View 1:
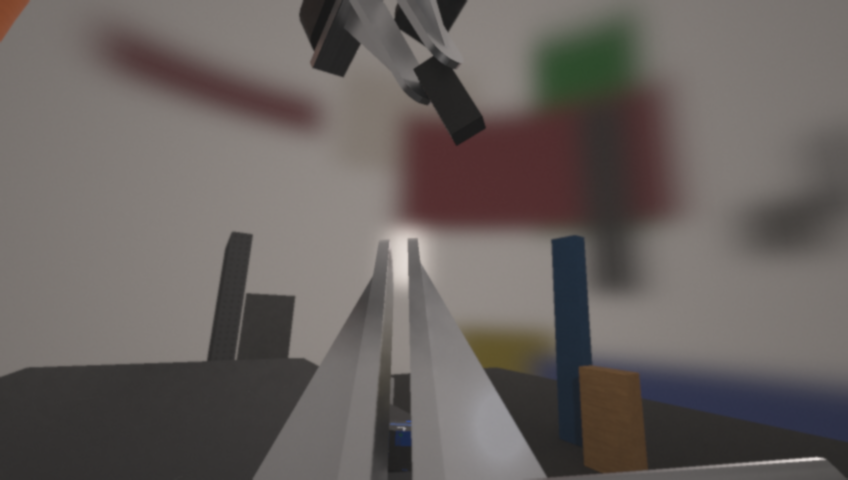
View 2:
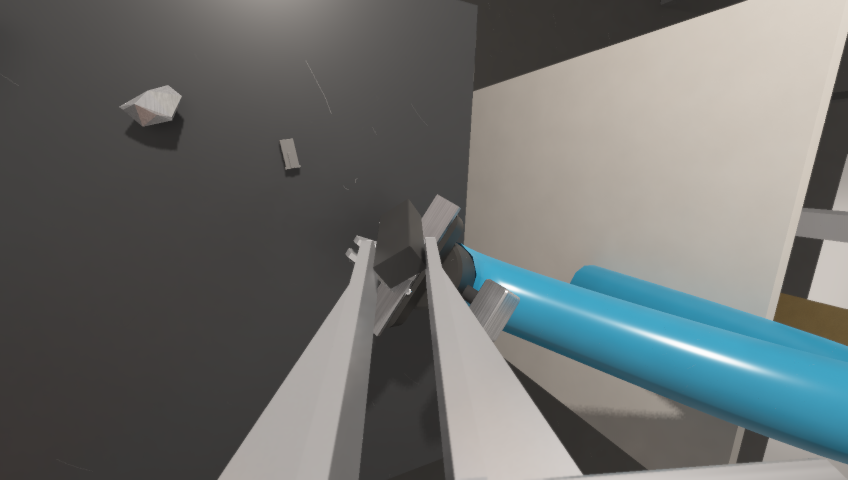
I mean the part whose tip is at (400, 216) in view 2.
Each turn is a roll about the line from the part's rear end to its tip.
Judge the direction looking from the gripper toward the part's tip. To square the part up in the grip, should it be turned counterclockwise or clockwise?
Clockwise
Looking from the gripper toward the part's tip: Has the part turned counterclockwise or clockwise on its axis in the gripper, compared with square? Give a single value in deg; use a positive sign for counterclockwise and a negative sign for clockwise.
31
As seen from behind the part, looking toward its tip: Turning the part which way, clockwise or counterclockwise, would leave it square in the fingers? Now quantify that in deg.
Clockwise, 31 degrees
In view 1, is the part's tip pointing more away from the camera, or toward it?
Toward
